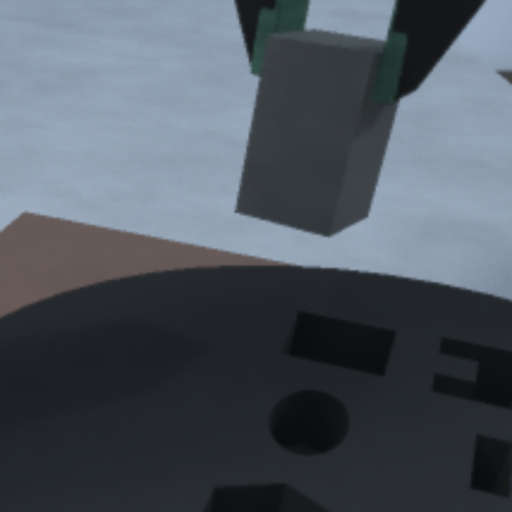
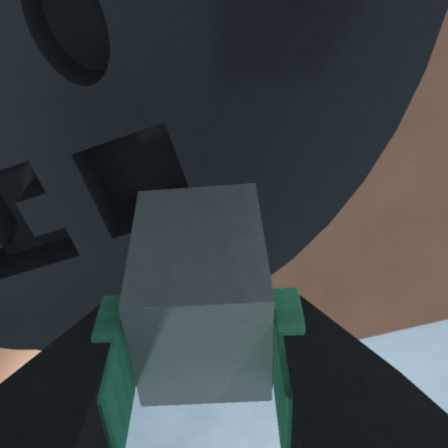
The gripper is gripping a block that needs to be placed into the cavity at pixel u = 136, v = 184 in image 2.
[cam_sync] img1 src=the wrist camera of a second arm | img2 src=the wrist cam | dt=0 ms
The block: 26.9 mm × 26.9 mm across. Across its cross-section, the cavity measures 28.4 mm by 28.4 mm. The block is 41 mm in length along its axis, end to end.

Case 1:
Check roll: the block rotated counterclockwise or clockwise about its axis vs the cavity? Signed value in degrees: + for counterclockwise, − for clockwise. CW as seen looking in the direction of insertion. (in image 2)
-15
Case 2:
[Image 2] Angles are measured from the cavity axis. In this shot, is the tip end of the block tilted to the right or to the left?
It's tilted to the left.
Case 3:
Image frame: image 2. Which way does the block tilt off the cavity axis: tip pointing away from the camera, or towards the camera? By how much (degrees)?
towards, 5°
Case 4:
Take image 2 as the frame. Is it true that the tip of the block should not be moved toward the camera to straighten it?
Yes
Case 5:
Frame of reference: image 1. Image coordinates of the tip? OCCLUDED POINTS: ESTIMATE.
[302, 215]
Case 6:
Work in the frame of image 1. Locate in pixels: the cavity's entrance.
[339, 342]
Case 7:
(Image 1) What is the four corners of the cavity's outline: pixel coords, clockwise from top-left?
[299, 310], [396, 331], [384, 376], [278, 353]
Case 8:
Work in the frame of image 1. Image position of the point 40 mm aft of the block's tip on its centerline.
[340, 45]
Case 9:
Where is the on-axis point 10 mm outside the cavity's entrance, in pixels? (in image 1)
[348, 308]
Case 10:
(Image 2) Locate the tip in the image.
[200, 236]
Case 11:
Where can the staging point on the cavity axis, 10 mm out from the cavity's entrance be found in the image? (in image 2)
[132, 199]
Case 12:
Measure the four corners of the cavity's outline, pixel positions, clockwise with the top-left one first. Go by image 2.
[70, 154], [164, 122], [198, 212], [112, 238]
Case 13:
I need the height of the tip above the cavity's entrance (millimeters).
30.0 mm
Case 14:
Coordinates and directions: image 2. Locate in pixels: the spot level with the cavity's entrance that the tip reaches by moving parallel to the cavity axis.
[203, 185]
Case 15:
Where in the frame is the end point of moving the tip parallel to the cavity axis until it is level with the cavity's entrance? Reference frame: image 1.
[279, 318]
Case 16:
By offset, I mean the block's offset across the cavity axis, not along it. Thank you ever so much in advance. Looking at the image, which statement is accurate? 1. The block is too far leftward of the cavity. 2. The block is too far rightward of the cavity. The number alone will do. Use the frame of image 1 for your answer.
1
